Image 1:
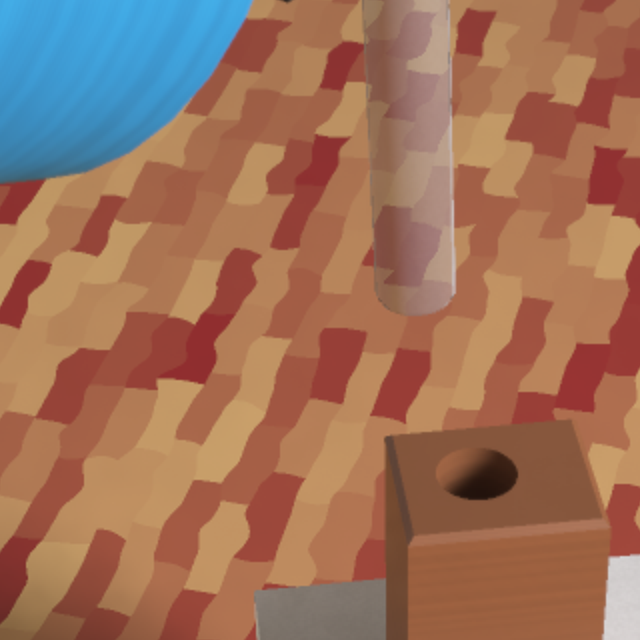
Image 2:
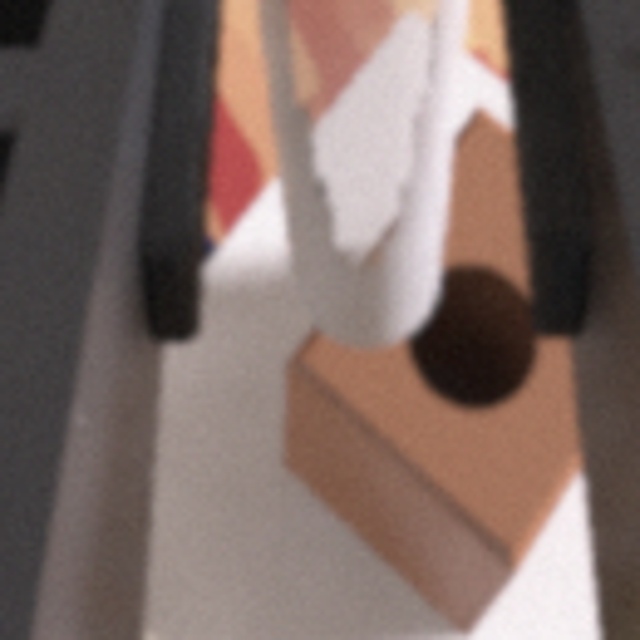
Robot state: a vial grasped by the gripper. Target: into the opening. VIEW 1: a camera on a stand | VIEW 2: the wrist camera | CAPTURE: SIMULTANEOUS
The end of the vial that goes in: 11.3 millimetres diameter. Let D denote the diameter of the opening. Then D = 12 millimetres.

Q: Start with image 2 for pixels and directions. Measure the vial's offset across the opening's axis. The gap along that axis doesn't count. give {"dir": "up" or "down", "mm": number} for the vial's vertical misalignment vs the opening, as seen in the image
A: {"dir": "down", "mm": 2}

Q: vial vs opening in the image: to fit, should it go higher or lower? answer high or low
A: high

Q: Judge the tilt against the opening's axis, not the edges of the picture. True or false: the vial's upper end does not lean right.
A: true

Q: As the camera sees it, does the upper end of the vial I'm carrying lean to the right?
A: No

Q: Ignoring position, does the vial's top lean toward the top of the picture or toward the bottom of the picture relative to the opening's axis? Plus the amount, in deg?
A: 0°
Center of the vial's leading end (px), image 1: (415, 295)
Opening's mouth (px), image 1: (476, 473)
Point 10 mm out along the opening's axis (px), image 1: (478, 420)
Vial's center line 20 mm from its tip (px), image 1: (411, 173)
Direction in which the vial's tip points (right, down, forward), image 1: [0.05, 0.81, 0.58]
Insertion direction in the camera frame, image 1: [0.02, 0.79, 0.61]
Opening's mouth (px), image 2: (472, 334)
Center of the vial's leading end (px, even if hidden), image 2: (365, 270)
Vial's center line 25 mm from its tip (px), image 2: (363, 162)
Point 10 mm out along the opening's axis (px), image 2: (483, 305)
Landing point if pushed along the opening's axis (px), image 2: (352, 356)
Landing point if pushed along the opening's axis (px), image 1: (415, 447)

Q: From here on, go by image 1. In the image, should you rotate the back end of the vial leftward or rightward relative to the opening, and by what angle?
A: Rightward, 2°

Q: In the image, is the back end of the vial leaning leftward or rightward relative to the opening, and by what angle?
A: Leftward, 2°
